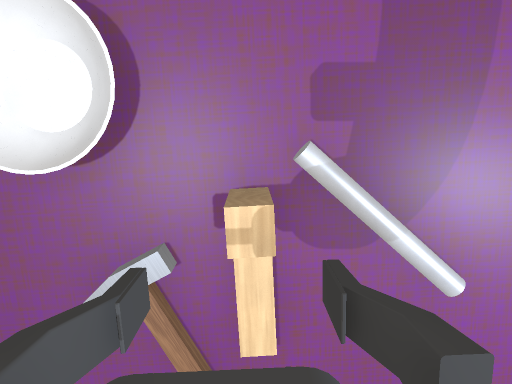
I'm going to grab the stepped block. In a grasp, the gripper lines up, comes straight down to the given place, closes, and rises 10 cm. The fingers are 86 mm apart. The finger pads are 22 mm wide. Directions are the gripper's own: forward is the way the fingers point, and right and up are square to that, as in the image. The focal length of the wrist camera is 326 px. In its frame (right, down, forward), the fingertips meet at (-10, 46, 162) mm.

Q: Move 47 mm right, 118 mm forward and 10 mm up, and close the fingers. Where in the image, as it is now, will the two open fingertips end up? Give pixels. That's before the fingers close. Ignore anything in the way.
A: (245, 208) and (346, 204)

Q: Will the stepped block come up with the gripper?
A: No.

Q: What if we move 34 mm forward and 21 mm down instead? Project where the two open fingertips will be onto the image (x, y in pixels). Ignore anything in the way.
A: (169, 293) and (310, 287)

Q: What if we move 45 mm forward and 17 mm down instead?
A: (172, 279) and (306, 273)
